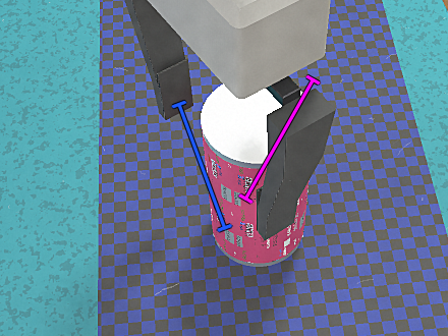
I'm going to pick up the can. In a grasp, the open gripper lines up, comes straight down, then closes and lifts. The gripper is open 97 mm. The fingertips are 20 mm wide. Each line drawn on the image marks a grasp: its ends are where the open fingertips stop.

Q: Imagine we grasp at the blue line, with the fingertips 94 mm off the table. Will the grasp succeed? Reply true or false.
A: false
